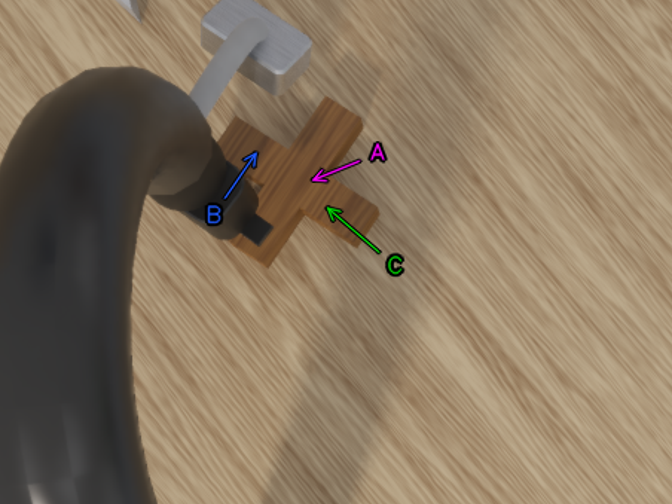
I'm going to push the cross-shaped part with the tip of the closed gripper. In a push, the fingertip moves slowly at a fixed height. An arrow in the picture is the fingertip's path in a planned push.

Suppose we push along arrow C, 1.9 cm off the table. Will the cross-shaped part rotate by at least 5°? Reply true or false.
false
